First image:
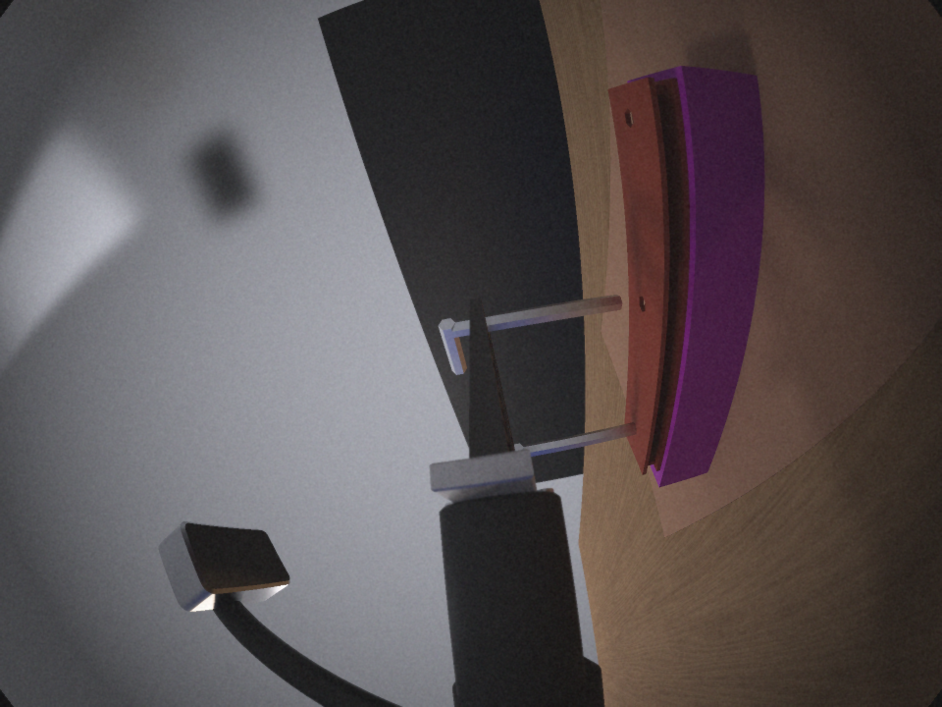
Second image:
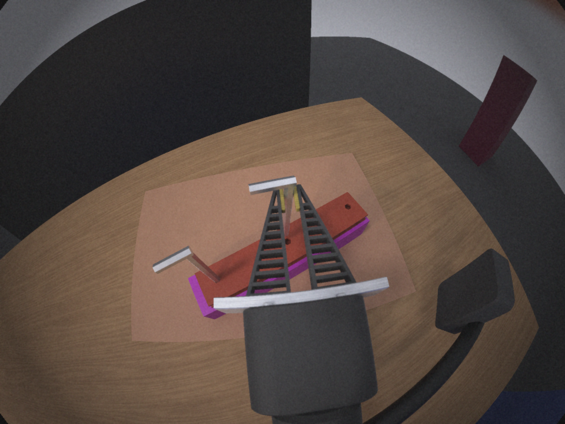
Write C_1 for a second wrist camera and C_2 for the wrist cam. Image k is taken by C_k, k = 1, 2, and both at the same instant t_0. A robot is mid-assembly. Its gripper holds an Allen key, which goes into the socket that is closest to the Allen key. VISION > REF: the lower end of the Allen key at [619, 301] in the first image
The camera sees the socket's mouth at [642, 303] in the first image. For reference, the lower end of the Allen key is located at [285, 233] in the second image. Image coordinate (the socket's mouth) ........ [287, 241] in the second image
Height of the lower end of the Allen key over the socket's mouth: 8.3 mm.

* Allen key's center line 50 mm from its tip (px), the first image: [498, 321]
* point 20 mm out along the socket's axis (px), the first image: [595, 312]
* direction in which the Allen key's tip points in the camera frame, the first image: [0.98, -0.17, -0.06]
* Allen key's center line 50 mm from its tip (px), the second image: [288, 200]
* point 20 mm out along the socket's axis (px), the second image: [287, 231]
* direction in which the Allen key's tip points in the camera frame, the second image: [-0.03, 0.53, 0.85]
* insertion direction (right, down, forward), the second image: [0.04, 0.53, 0.84]
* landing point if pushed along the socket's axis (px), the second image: [285, 237]
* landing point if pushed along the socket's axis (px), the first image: [638, 298]

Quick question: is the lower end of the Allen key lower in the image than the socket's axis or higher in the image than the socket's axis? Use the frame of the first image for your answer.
higher

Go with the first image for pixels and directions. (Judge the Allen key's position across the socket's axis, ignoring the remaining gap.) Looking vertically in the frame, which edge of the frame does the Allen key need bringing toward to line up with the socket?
The bottom edge

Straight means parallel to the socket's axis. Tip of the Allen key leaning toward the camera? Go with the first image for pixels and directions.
No

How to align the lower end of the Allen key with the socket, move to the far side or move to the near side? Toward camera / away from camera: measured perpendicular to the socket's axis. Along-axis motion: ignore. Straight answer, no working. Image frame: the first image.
near side

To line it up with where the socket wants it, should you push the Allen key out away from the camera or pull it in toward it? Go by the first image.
Pull in

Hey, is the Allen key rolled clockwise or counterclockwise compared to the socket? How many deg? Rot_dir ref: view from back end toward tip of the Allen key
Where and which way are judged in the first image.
Unclear from this view: somewhere between 31° clockwise and 2° clockwise. I'd look again from closer, or from another side.

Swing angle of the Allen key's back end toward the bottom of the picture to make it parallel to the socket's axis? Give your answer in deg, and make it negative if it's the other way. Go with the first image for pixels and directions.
1

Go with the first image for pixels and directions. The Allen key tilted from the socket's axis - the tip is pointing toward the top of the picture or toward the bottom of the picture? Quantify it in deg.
down, 1°

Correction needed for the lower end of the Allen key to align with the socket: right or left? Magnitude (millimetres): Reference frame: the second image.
right, 1.7 mm
